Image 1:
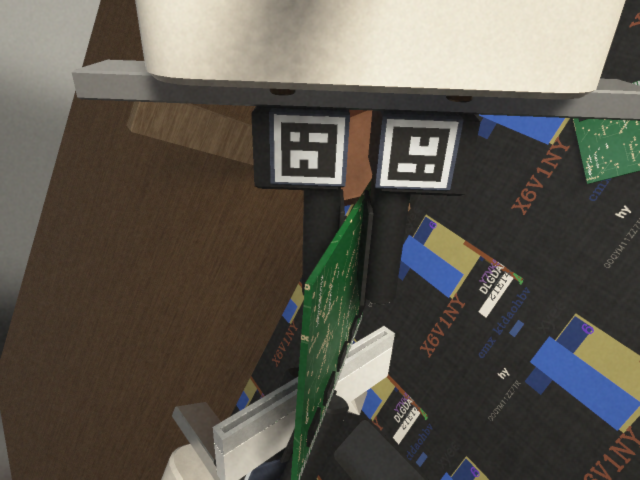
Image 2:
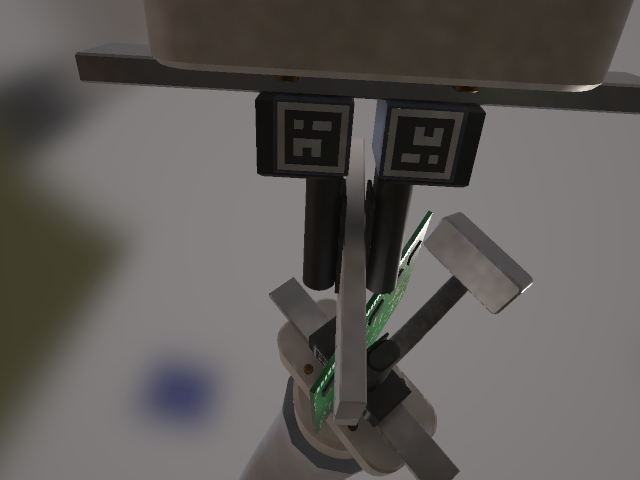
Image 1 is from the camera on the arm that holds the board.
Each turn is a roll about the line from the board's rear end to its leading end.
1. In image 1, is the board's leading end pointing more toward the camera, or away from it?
away
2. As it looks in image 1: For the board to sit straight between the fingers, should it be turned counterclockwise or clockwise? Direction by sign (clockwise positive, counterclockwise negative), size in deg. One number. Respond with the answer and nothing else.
-17
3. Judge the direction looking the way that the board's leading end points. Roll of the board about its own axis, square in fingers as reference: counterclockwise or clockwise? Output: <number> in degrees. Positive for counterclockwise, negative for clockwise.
-17
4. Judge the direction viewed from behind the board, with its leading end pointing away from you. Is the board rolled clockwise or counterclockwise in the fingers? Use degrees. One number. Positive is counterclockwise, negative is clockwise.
-17
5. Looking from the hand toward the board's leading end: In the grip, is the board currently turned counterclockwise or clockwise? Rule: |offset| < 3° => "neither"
clockwise
